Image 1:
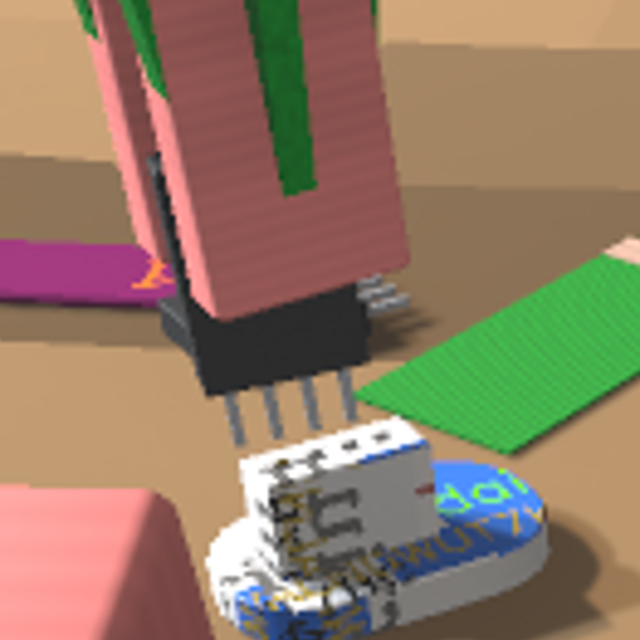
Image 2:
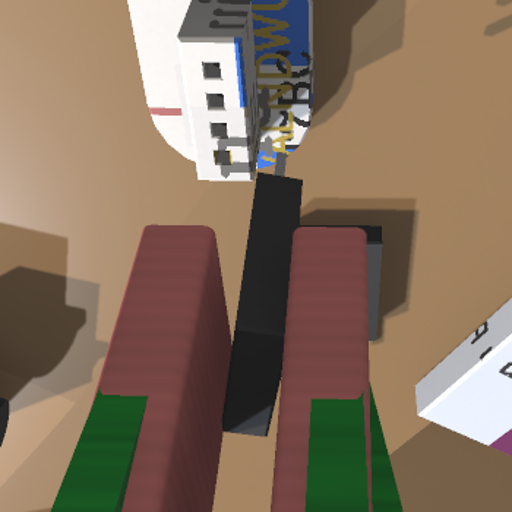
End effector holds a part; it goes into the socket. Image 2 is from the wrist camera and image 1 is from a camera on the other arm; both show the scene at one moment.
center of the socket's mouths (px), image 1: (335, 450)
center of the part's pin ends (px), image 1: (296, 432)
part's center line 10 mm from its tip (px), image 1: (276, 333)
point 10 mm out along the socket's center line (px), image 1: (322, 356)
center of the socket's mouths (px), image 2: (217, 116)
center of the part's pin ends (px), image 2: (274, 196)
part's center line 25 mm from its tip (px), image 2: (254, 369)
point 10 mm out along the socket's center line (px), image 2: (205, 164)
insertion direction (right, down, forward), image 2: [0.02, -0.72, 0.69]
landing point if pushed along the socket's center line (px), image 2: (278, 163)
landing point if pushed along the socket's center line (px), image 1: (306, 495)

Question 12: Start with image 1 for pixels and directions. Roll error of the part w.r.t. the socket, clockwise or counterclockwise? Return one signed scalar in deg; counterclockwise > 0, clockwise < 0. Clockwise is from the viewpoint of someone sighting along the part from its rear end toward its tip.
-11

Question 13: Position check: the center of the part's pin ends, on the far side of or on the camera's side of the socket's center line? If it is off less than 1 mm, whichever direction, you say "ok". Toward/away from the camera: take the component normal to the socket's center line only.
camera's side

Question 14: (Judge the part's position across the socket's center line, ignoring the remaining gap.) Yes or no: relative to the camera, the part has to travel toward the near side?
No

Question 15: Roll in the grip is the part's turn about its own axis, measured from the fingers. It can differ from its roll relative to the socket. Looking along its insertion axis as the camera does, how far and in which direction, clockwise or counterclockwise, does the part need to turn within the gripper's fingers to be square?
It needs to turn 11° counterclockwise in the fingers.

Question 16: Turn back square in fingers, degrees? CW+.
-11°

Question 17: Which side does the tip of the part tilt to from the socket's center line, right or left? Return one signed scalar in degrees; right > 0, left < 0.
3

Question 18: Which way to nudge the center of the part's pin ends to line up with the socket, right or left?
right

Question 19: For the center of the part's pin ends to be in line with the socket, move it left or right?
right
